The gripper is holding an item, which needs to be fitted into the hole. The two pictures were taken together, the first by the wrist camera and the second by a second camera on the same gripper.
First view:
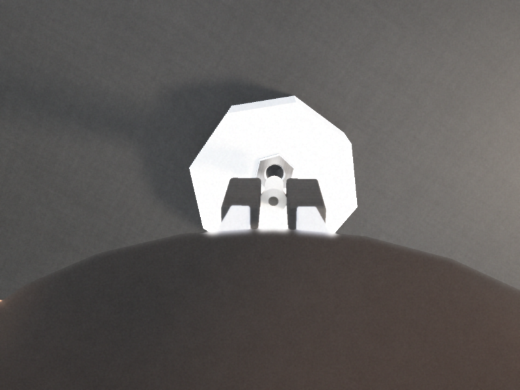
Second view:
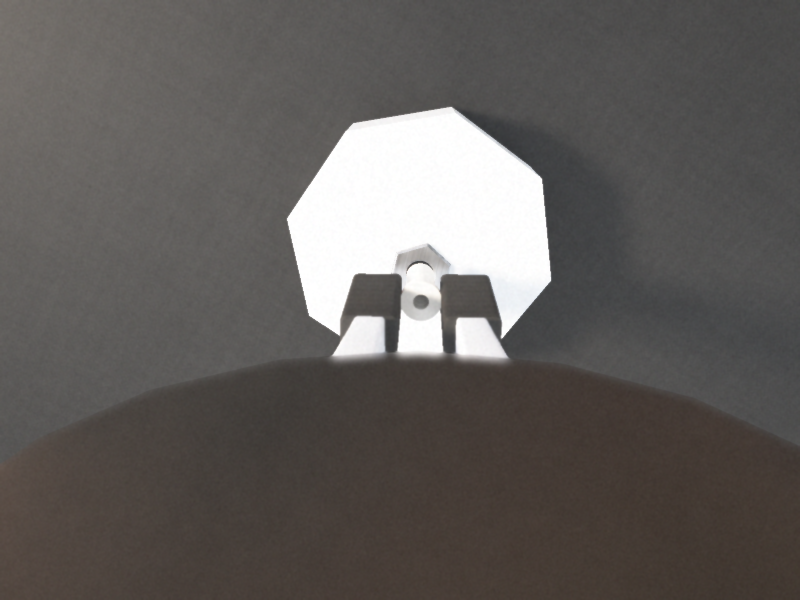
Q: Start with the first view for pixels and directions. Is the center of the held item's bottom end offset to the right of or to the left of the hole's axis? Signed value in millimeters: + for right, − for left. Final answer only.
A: -0.1

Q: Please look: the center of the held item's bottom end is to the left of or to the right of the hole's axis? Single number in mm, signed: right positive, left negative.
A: -0.1

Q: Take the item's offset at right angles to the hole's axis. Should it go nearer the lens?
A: Yes
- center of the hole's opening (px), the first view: [274, 173]
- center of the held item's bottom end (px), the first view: [274, 184]
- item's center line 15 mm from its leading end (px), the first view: [273, 199]
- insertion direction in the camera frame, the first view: [0.03, -0.35, 0.94]
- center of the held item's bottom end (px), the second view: [420, 276]
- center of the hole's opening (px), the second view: [419, 274]
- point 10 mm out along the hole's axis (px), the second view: [419, 288]
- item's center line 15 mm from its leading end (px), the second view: [420, 299]
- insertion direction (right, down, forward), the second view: [0.02, -0.35, 0.94]
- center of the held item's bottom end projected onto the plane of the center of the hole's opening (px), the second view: [420, 267]
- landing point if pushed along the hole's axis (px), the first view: [274, 178]
